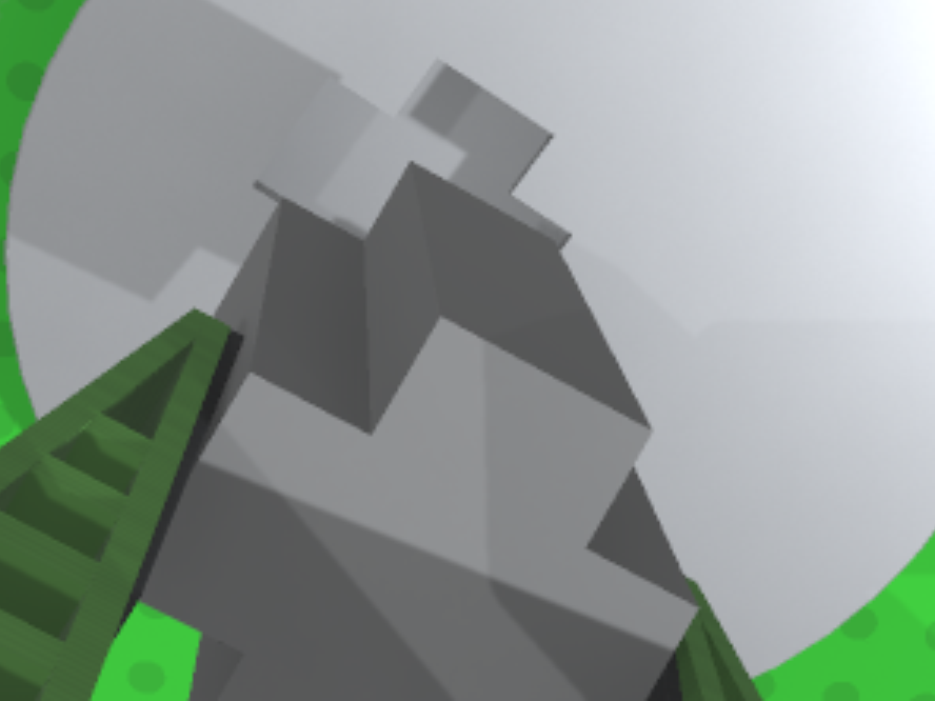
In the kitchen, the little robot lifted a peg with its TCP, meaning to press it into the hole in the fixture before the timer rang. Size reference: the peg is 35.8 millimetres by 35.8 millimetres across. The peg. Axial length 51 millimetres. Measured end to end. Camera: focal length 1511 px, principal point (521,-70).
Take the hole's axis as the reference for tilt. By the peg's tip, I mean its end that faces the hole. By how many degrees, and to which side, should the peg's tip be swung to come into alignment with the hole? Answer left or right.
5 degrees, right

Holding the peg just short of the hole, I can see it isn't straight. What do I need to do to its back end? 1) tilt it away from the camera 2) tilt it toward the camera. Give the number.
1

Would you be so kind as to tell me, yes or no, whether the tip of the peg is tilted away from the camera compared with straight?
Yes

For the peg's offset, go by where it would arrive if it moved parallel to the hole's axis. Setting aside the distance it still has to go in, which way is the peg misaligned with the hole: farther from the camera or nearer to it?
Farther

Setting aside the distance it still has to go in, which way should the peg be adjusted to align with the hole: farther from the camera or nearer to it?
Nearer

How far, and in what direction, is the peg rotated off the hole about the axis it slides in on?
4 degrees counterclockwise

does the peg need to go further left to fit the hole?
yes
